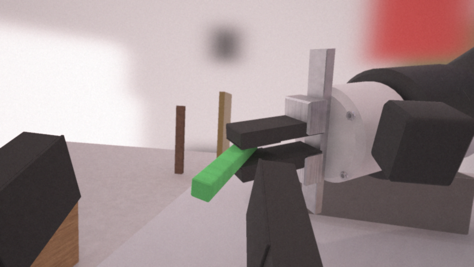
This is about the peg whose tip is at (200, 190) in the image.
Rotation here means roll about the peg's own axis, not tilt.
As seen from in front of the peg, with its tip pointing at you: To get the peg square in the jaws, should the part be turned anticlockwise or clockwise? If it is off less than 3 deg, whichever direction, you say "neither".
anticlockwise
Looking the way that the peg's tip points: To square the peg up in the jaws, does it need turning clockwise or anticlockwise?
clockwise
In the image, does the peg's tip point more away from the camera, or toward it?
toward
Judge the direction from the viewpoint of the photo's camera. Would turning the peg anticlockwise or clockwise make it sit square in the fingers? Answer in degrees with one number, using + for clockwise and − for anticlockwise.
-10
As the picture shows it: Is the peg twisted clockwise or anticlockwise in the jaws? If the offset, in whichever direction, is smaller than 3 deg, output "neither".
clockwise
